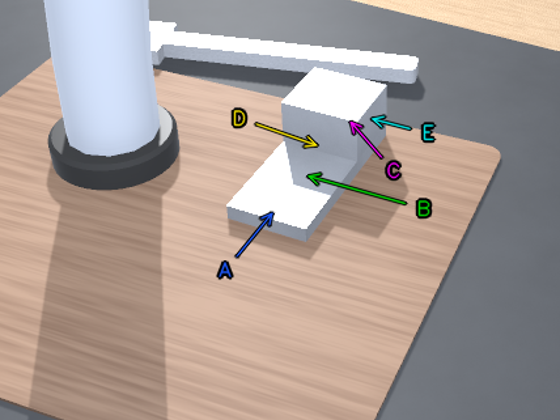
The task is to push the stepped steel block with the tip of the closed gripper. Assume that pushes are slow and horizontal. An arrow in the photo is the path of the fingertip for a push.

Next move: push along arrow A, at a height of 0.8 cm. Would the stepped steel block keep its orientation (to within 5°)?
Yes
